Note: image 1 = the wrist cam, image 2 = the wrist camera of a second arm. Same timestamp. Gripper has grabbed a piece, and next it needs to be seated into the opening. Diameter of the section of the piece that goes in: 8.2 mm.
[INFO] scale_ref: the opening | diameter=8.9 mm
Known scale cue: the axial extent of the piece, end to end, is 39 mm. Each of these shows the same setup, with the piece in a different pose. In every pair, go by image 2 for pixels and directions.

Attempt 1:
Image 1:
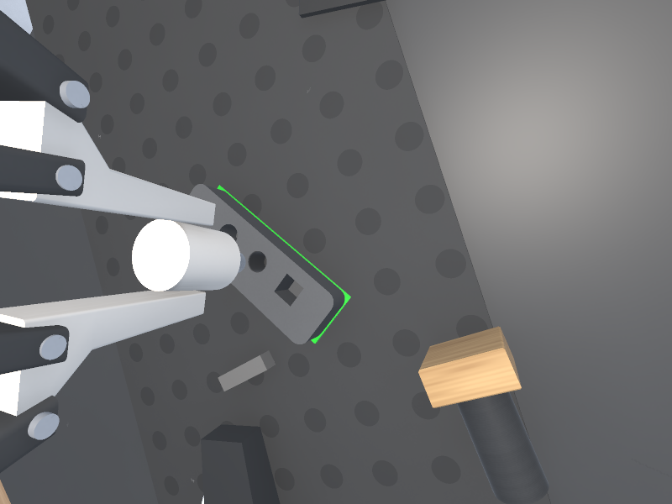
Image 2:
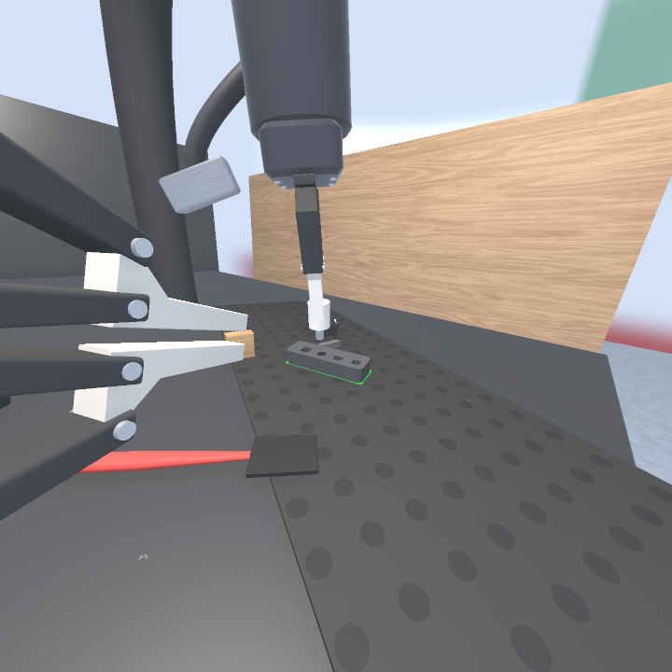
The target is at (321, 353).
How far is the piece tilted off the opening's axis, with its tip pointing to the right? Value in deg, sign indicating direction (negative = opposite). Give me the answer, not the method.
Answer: 0
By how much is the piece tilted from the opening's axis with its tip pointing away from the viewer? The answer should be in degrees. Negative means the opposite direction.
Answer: 3
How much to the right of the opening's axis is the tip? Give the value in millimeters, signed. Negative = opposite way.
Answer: -1.5

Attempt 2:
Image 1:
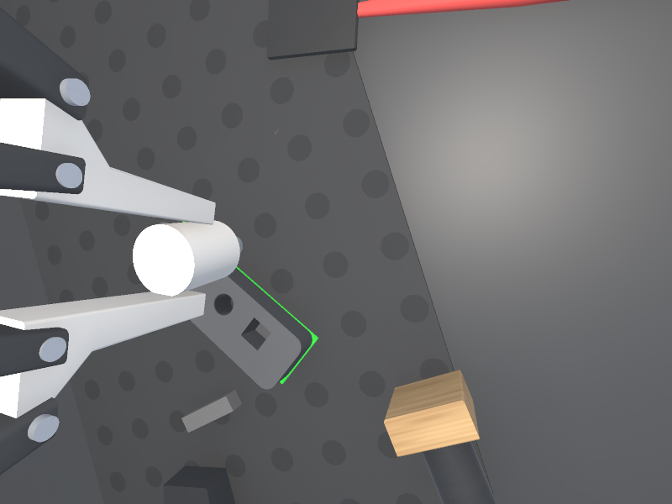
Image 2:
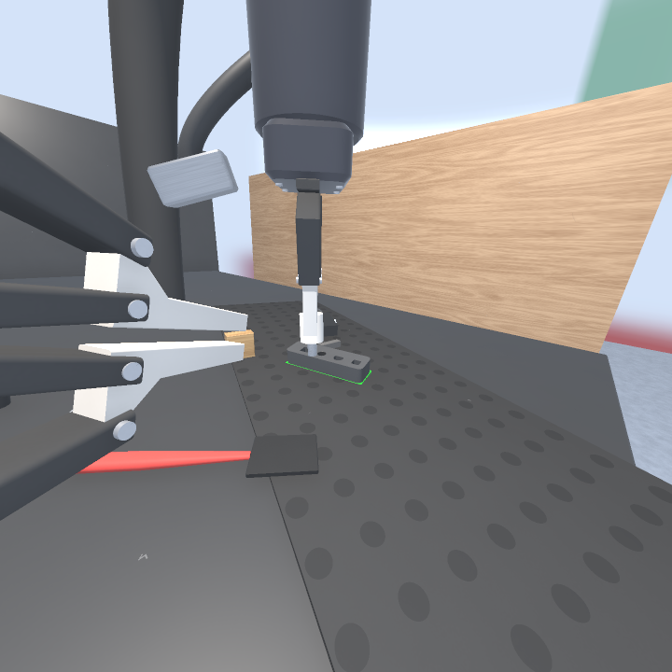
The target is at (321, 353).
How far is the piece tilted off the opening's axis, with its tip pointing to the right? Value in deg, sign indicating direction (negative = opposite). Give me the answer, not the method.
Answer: 0
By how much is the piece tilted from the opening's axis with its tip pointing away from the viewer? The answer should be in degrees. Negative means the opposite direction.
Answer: -10
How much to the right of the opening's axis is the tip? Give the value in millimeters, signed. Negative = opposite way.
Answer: -9.2

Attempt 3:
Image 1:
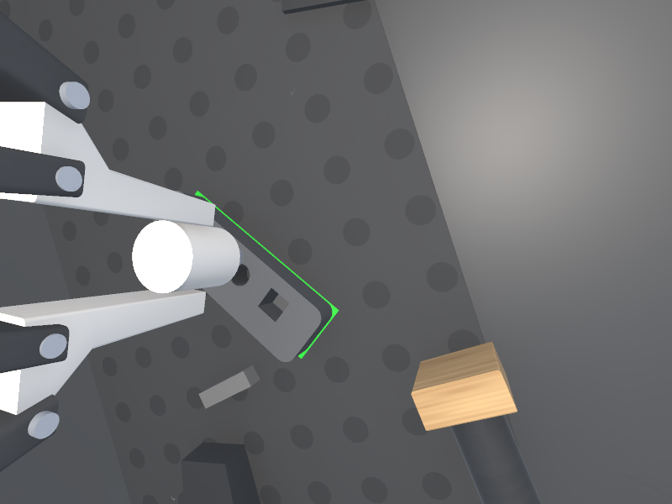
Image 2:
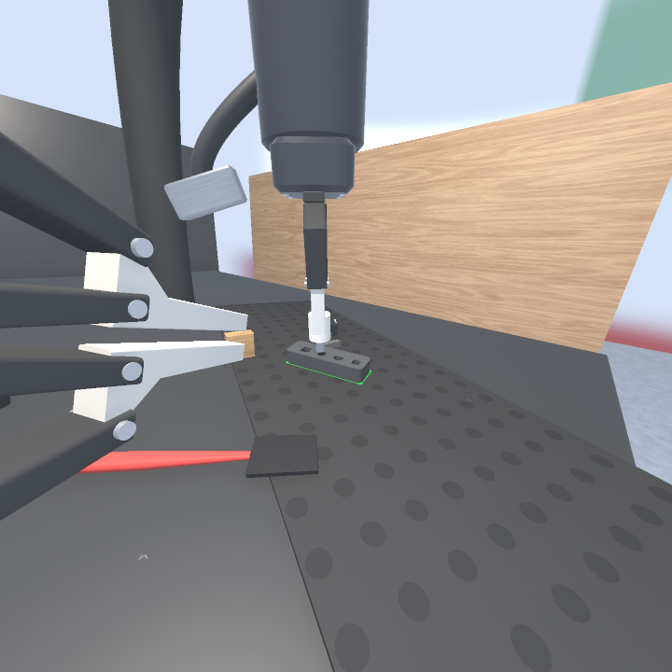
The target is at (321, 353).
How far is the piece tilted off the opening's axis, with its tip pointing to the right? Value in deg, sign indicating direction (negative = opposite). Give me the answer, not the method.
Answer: 0
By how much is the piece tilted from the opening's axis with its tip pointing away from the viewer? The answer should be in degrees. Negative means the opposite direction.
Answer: 0
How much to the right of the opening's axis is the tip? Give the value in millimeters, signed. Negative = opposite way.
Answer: -1.4

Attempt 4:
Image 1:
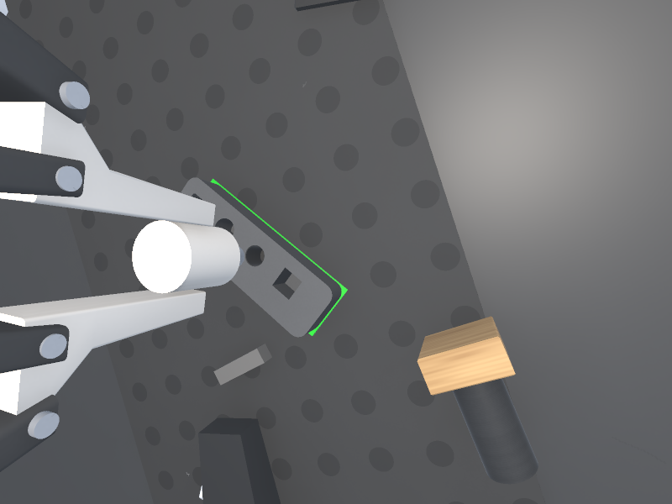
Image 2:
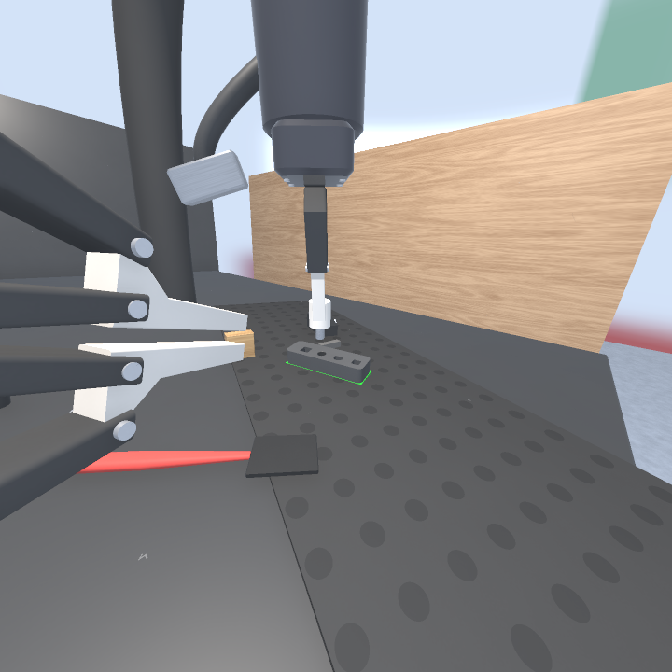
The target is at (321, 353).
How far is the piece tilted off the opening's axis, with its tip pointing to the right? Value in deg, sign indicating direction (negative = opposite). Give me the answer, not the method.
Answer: -1
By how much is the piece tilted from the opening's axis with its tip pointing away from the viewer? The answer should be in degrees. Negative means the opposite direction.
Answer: 0
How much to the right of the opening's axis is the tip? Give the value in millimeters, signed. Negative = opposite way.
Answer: -1.3
